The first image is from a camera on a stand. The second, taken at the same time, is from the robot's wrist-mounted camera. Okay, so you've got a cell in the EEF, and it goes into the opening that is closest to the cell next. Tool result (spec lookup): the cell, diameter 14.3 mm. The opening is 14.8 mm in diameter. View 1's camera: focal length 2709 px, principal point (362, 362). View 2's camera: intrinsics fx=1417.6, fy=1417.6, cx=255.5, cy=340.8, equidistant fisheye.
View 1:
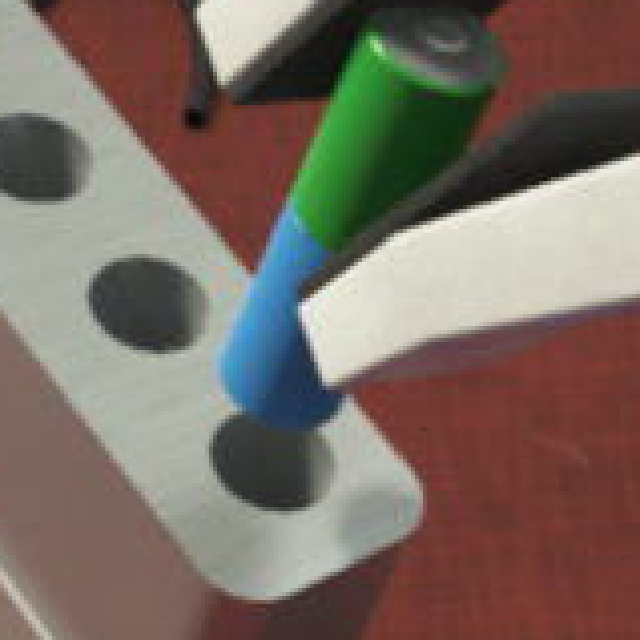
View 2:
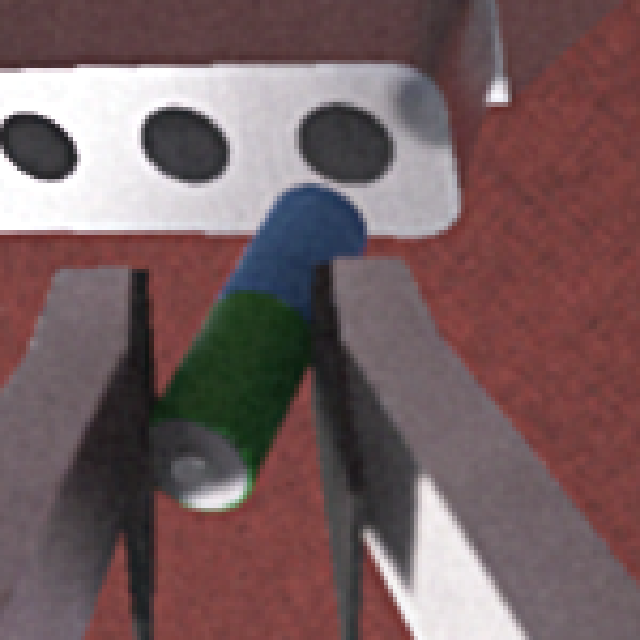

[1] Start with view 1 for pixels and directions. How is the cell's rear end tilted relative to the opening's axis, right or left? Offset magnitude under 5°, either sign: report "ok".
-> ok
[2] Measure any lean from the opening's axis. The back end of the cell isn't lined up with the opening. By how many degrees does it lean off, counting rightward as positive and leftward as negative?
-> +3°
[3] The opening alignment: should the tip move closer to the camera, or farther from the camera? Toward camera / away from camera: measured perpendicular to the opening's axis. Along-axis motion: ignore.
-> Farther
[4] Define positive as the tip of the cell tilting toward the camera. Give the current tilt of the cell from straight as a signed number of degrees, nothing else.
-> 6
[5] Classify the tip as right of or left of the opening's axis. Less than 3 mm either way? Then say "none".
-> none
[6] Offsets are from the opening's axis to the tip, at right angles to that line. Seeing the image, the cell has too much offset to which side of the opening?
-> The left
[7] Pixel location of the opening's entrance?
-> (273, 459)
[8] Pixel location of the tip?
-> (280, 382)
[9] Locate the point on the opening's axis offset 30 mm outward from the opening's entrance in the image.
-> (340, 290)
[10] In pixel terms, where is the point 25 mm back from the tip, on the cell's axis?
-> (354, 221)
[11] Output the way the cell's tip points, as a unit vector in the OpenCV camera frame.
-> [-0.33, 0.67, 0.67]
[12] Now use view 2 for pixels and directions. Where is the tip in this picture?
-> (318, 226)
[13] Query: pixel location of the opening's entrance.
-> (345, 145)
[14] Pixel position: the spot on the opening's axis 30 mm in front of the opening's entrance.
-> (291, 279)
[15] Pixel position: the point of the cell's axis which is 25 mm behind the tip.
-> (262, 333)
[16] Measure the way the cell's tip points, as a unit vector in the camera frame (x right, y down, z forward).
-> [0.32, -0.60, 0.74]
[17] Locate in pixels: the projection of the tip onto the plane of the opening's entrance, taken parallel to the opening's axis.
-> (344, 162)
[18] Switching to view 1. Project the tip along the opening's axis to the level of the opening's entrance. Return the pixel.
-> (248, 464)
